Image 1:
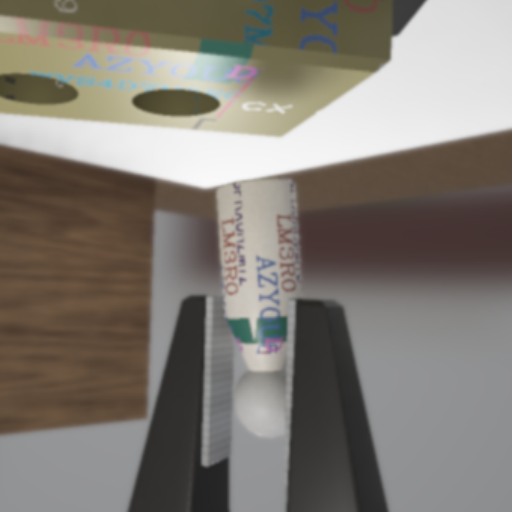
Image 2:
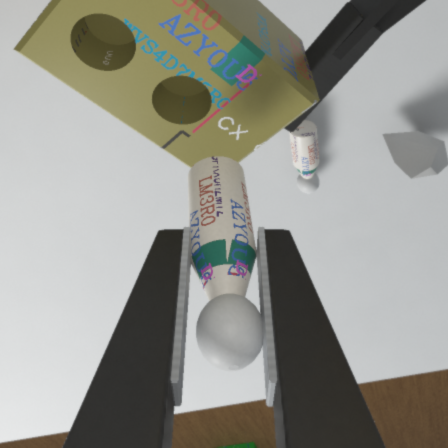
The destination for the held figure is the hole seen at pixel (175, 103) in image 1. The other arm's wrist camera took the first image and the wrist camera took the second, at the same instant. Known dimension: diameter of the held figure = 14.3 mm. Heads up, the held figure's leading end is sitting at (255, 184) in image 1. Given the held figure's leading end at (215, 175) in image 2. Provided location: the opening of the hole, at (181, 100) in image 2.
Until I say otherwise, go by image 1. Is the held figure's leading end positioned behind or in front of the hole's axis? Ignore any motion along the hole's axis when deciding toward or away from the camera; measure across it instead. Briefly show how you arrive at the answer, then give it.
Image 1: leading end at (255, 184), hole at (175, 103)
Image 2: leading end at (215, 175), hole at (181, 100)
Let g be the gap along the axis, d the offset away from image 1's camera, and s the offset to the right in image 1
s ≈ 14.6 mm
In image 1 it looks 14.0 mm out along the axis: 0.95 g + 0.3 d - 0.02 s = 14.0
In image 2 it looks 17.5 mm out along the axis: 0.58 g + 0.76 d + 0.28 s = 17.5
Solving: g = 12.5 mm, d = 8.1 mm
So: Behind
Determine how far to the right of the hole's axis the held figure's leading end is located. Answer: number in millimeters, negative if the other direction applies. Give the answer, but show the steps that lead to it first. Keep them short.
Leading end at (255, 184), hole at (175, 103)
Gap along the axis ≈ 12.4 mm
Pushed straight in, it lands at (257, 118)
Its miss has a component of 81.6 px to the right
Scale that way ≈ 5.58 px/mm
Offset = 81.6 / 5.58 = 14.6 mm
So: +14.6
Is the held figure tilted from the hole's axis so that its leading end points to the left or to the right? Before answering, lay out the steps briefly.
Leading end at (255, 184)
30 mm back along its center line: (265, 348)
If it were straight, that would be at (250, 348)
The difference has a component of 15.6 px to the right
At about 5.58 px/mm, that's 15.6 / 5.58 = 2.8 mm
Its rear end leans asin(2.8 / 30) = 5° that way, so its leading end points to the left
So: Left
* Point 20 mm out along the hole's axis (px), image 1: (171, 217)
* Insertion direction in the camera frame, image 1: [0.04, -1.00, 0.06]
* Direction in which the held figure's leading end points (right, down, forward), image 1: [-0.05, -1.00, 0.07]
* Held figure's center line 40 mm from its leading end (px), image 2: (230, 335)
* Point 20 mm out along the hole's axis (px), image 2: (175, 153)
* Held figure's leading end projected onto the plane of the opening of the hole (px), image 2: (216, 143)
